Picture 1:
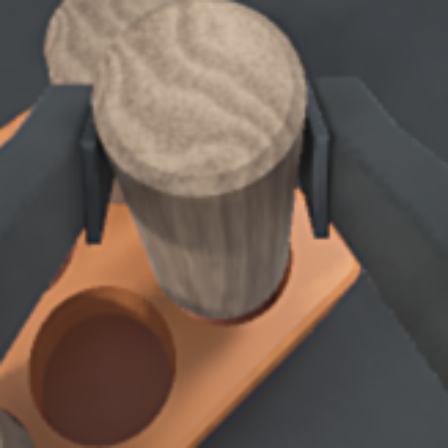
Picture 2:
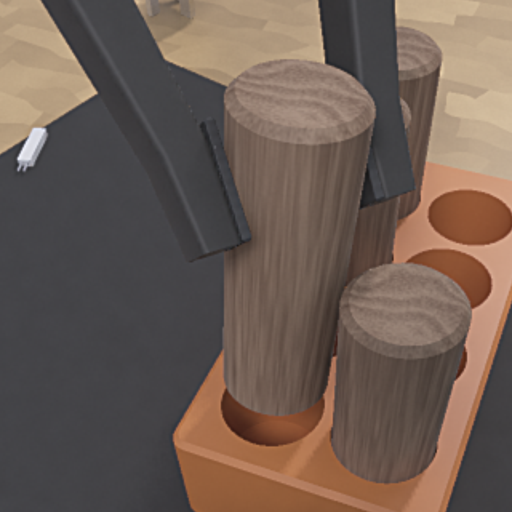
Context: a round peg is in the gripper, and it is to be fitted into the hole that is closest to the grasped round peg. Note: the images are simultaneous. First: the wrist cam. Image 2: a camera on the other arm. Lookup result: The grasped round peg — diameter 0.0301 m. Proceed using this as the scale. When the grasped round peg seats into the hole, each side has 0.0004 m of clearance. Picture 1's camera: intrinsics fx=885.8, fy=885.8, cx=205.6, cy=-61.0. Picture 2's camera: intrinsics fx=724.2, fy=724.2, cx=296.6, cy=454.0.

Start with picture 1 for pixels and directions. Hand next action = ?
Swing the round peg's rear end 6 degrees to the right, pivoting on its tip. Shift the round peg 2 mm to the right and 1 mm toward the top of the picture. Then push it straight in.
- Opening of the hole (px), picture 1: (224, 253)
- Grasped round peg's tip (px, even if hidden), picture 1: (219, 246)
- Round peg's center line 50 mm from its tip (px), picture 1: (208, 168)
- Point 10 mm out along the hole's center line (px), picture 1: (227, 240)
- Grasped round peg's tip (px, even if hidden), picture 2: (275, 379)
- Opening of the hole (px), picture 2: (272, 403)
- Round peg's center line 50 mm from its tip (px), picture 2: (288, 235)
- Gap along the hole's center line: 9 mm
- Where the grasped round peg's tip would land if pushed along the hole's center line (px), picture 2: (276, 398)
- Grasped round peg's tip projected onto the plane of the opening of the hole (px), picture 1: (216, 257)
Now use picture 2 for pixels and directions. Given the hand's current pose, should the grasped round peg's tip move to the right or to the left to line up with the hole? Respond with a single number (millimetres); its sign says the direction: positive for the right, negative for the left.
-1
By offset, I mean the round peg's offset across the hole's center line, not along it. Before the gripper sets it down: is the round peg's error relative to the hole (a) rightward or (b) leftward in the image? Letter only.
a
